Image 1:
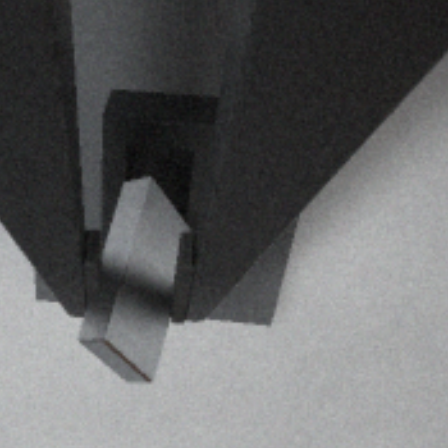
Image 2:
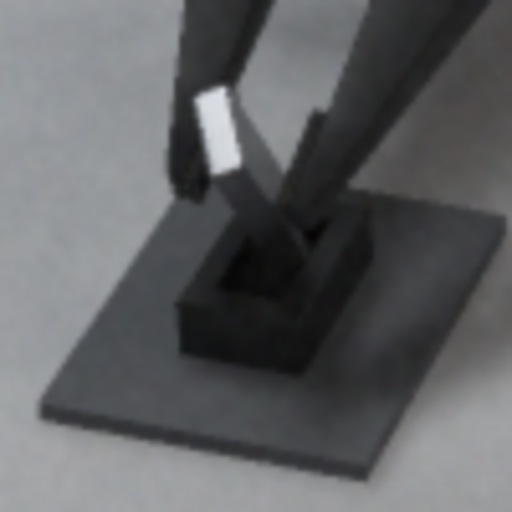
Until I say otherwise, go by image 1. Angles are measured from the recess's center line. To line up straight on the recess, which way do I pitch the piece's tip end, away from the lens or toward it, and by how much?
Away from the lens, 26°
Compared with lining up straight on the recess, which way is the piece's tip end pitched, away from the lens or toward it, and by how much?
Toward the lens, 26°
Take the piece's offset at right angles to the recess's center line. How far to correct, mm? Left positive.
0.7 mm
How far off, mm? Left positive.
-0.7 mm
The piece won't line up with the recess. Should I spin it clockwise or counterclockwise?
Spin it 29° clockwise.
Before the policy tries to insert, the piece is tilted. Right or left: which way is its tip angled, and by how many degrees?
Right, 3 degrees
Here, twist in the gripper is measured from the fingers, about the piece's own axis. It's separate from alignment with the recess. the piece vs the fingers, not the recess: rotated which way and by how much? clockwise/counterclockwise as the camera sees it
counterclockwise, 32°
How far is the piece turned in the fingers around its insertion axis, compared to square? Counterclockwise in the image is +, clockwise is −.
32°
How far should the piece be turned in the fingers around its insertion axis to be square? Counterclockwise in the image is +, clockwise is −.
-32°
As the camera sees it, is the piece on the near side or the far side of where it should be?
the near side
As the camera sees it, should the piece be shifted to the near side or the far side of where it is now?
the far side
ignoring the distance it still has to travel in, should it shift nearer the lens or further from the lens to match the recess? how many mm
further from the lens, 2.2 mm
